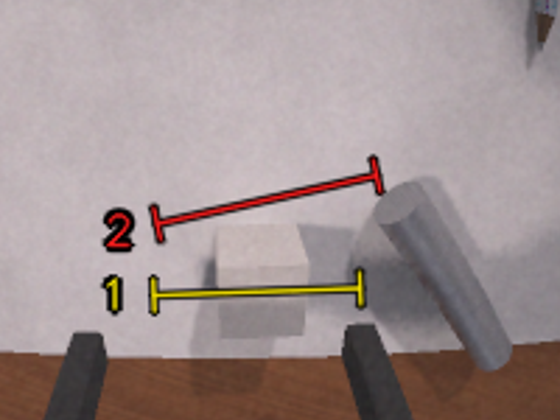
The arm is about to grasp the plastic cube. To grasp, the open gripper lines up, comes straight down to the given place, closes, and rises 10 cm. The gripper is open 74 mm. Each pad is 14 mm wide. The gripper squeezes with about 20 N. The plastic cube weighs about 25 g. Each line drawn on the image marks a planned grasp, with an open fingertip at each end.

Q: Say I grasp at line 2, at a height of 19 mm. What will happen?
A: The fingers miss it, and close on air.
